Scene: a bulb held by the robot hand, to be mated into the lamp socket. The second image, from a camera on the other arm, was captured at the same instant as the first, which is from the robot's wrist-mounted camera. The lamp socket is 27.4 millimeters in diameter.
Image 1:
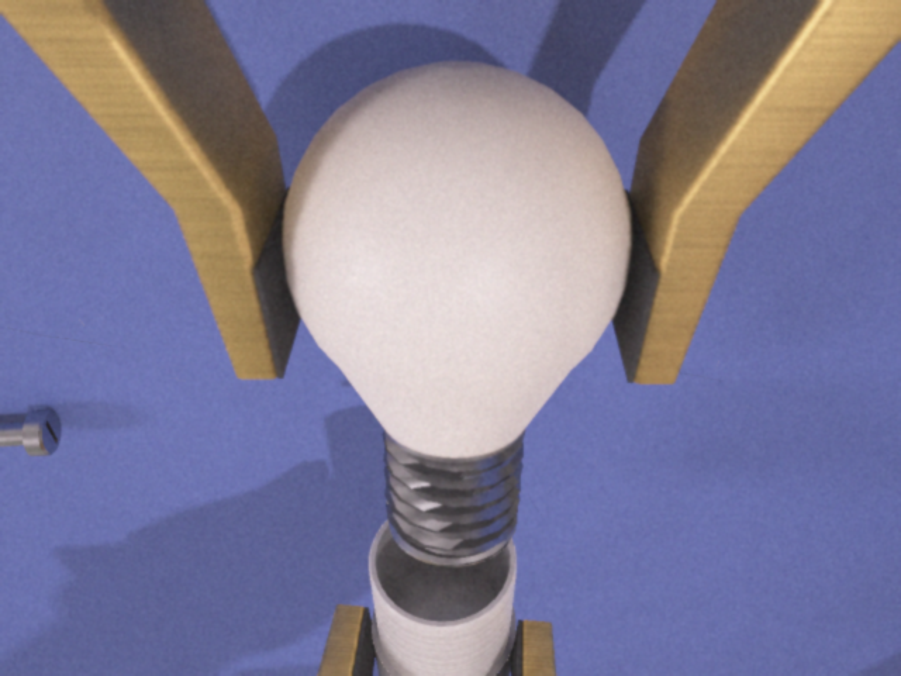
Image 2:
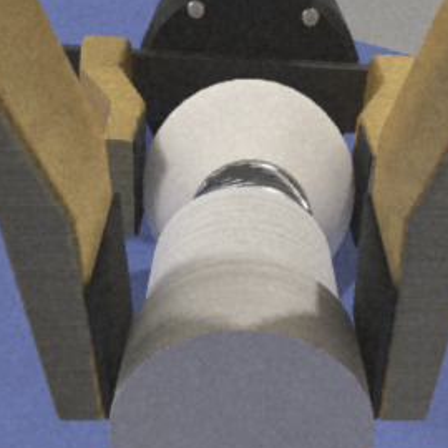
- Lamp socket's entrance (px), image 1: [442, 556]
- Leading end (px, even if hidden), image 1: [452, 519]
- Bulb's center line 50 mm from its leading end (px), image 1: [455, 287]
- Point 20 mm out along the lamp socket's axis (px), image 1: [441, 496]
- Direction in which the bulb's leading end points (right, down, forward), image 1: [-0.01, 0.87, 0.48]
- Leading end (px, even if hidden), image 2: [252, 255]
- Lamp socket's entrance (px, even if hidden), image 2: [242, 269]
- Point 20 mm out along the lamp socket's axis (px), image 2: [242, 219]
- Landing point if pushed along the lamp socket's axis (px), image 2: [252, 281]
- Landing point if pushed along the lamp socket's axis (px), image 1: [452, 546]
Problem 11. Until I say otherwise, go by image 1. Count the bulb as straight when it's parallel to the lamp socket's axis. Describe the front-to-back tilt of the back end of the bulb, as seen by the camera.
Leaning away from the camera
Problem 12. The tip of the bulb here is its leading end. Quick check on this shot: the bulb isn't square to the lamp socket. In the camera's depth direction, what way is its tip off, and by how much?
Toward the camera, 12°
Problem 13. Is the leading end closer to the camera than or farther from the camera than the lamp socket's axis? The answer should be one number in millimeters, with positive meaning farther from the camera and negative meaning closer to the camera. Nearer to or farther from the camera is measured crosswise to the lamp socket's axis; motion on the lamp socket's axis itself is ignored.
+2.2
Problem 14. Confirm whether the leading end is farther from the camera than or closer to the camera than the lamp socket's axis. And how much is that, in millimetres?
Farther, 2.2 mm
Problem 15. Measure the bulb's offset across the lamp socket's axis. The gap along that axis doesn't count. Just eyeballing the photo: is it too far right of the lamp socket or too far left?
It's too far right.
